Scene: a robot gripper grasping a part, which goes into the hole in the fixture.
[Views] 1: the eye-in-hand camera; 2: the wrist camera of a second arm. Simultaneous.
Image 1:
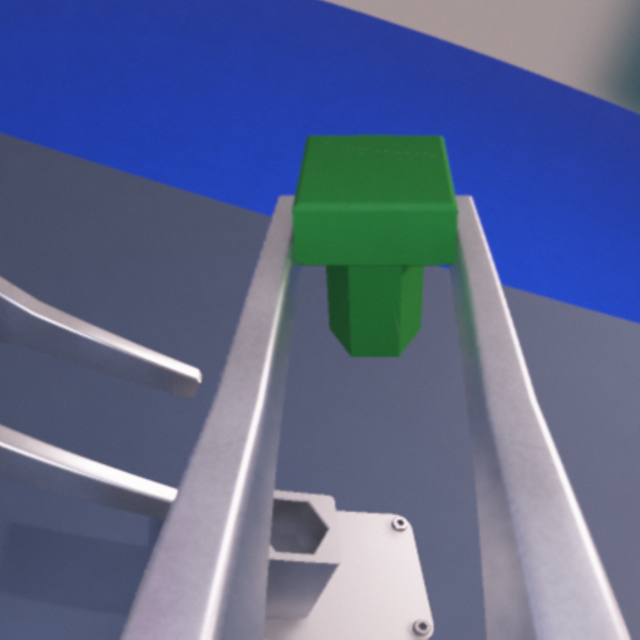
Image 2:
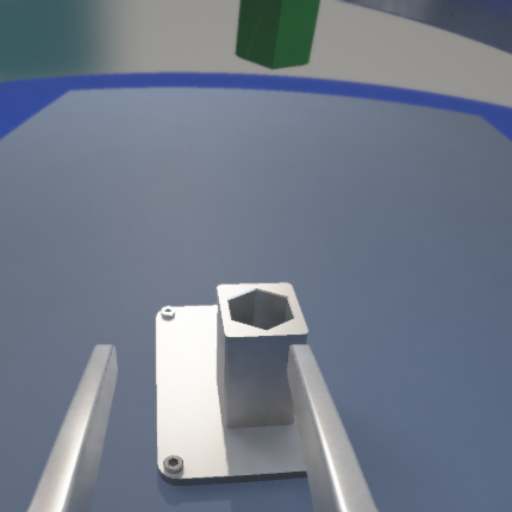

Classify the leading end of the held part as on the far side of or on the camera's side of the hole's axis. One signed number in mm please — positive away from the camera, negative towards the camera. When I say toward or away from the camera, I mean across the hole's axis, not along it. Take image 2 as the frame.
-0.3
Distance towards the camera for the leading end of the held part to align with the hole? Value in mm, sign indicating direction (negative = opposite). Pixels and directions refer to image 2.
-0.3
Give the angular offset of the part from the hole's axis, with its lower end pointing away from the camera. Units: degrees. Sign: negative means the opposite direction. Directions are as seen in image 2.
18
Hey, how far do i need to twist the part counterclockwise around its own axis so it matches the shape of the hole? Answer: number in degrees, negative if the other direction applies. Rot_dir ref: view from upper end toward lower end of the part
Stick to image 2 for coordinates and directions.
8
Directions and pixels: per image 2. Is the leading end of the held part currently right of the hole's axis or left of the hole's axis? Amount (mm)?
1.1 mm left
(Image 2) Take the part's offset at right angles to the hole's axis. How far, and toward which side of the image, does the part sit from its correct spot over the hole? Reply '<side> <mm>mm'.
left 1.1mm
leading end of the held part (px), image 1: (375, 332)
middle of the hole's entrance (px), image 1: (292, 525)
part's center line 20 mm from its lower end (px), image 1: (375, 265)
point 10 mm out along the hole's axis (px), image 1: (300, 508)
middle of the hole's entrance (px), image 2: (260, 307)
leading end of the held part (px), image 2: (271, 53)
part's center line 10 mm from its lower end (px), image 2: (275, 19)
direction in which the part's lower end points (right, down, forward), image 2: [-0.04, 0.51, 0.86]
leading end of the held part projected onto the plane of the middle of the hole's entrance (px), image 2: (257, 308)
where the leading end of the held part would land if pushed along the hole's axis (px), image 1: (292, 522)
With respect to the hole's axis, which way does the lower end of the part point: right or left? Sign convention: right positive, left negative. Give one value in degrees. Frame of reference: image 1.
17
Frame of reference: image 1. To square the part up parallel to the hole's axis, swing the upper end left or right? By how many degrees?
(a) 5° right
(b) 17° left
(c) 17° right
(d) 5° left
c
